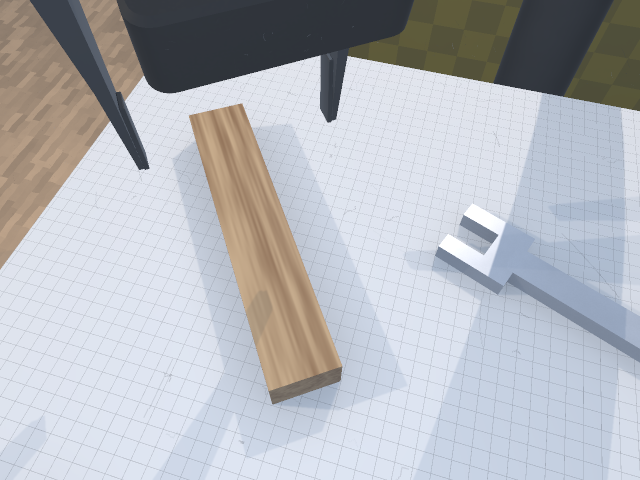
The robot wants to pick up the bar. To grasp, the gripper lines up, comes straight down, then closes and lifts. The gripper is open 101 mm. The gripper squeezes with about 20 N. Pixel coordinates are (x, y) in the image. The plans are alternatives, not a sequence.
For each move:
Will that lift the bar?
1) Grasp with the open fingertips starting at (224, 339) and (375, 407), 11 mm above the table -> No
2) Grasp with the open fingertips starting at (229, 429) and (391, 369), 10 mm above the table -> No
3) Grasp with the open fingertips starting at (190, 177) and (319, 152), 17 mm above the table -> Yes
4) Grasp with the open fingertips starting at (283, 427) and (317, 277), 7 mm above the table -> No
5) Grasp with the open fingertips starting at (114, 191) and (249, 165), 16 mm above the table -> No
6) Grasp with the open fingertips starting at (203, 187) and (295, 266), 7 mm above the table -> No
